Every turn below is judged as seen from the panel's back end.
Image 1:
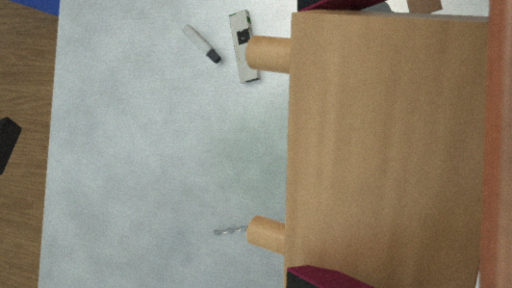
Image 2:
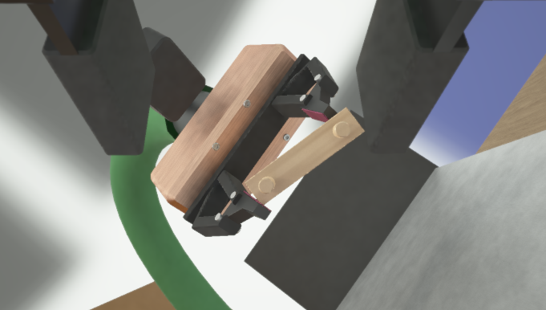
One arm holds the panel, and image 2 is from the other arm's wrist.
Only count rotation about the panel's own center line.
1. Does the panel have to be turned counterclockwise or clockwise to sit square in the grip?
clockwise

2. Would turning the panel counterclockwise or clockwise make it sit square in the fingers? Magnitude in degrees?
clockwise, 18 deg
